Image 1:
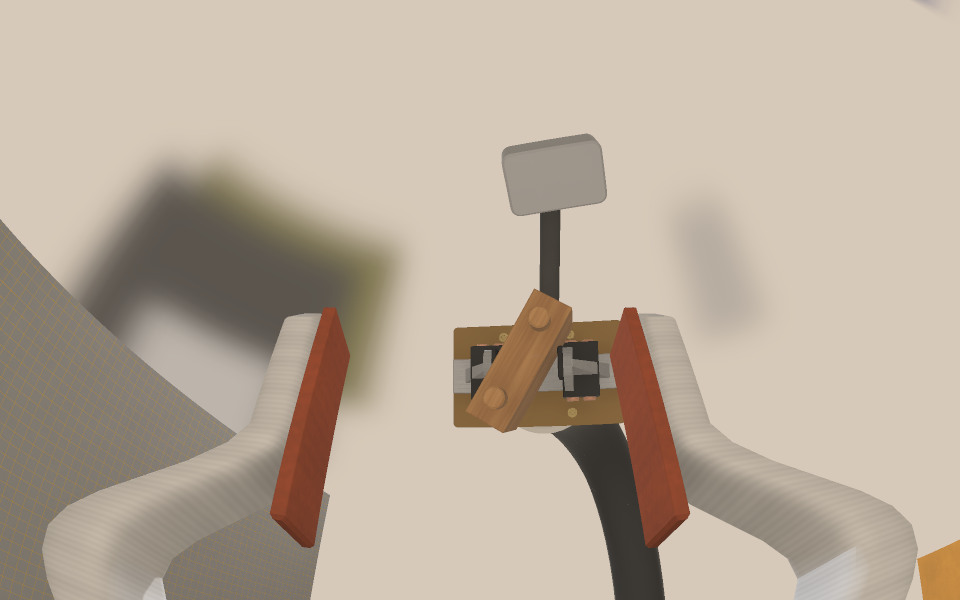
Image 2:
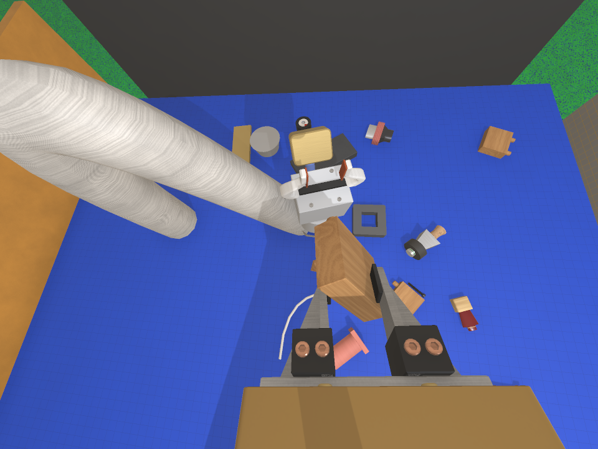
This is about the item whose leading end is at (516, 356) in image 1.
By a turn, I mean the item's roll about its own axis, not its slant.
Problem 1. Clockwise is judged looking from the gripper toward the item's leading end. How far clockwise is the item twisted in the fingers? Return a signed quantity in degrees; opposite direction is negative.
-31
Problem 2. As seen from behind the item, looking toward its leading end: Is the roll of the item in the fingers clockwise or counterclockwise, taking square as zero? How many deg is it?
31° counterclockwise
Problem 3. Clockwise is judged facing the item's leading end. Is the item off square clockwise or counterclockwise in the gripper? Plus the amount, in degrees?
31° clockwise
